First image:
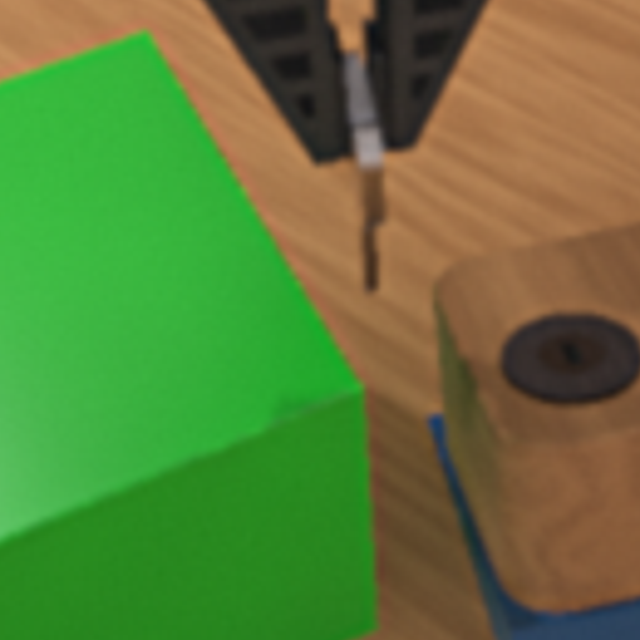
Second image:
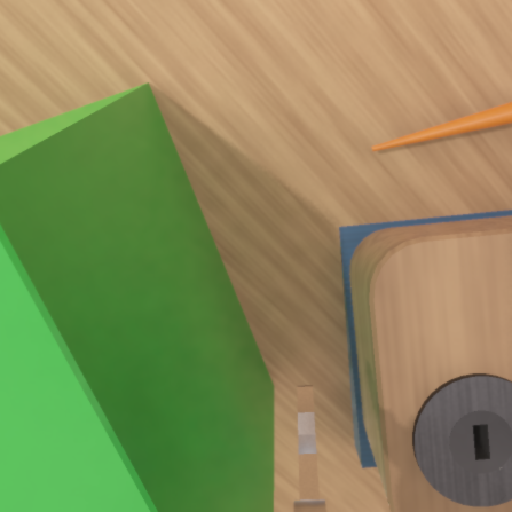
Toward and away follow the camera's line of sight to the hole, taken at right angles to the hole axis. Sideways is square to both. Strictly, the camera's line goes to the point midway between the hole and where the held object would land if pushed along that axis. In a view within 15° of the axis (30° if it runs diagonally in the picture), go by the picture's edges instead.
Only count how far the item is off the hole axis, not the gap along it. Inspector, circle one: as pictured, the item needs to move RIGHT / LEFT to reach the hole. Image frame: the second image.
Right
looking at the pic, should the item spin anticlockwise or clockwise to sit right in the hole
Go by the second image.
anticlockwise
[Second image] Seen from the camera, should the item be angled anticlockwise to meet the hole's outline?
Yes
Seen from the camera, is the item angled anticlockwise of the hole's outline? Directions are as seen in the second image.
No
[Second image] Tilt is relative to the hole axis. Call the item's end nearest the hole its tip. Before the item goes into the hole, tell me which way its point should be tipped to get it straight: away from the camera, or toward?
Away
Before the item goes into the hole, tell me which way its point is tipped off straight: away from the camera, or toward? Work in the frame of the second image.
Toward
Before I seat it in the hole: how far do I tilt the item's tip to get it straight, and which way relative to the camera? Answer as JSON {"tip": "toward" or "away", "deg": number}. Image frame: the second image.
{"tip": "away", "deg": 19.6}
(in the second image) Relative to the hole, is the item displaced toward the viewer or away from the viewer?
Toward the viewer
